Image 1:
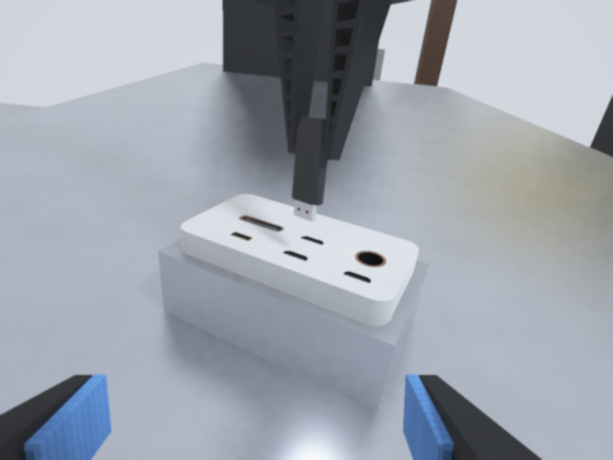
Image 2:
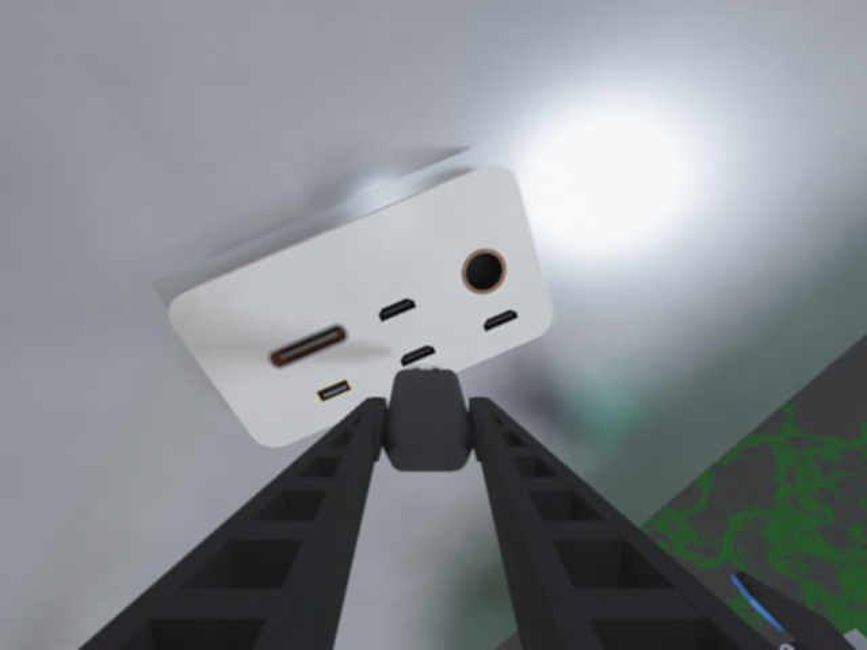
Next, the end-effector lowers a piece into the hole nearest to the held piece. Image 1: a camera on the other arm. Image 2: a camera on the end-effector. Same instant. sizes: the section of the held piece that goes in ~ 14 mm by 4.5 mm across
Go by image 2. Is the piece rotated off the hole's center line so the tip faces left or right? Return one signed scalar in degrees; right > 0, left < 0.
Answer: 6

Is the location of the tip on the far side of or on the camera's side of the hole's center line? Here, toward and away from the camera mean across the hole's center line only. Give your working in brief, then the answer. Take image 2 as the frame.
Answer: Image 2: tip at (425, 370), hole at (417, 355)
Image 1: tip at (305, 218), hole at (295, 255)
Let g be the gap along the axis, d the offset away from image 2's camera, and s the offset to the right in image 2
s ≈ 1.2 mm
In image 2 it looks 5.7 mm out along the axis: 0.44 g + 0.9 d - 0.01 s = 5.7
In image 1 it looks 19.5 mm out along the axis: 0.86 g - 0.44 d - 0.27 s = 19.5
Solving: g = 21.0 mm, d = -3.9 mm
So: camera's side

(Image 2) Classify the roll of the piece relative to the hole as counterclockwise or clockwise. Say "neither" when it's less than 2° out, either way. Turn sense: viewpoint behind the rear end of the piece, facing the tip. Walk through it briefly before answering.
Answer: Across its tip, its midline runs from (404, 370) to (446, 370)
Matched to the hole, that would run from (406, 377) to (445, 362)
So it's rolled about 22° clockwise
So: clockwise

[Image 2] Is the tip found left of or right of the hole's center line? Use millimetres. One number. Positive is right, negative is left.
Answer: 1.2

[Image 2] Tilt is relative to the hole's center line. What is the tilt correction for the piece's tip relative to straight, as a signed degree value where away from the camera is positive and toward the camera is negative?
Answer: -9°
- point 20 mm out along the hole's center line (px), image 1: (299, 221)
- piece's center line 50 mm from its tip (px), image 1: (314, 118)
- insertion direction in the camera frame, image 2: [-0.16, -0.33, 0.93]
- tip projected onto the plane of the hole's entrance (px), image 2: (417, 345)
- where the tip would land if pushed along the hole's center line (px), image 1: (301, 253)

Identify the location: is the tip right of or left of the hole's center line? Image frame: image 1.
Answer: right
